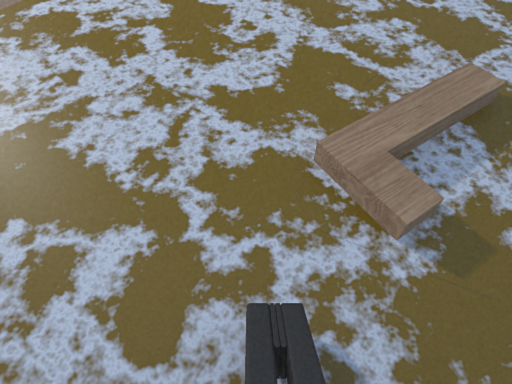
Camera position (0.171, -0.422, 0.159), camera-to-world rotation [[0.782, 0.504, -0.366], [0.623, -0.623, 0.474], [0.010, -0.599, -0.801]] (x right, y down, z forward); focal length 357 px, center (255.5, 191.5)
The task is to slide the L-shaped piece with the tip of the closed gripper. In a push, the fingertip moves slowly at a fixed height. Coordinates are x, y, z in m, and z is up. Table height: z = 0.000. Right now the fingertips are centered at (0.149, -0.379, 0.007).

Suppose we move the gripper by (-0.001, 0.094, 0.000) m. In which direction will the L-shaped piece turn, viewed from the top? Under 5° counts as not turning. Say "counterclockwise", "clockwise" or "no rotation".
no rotation
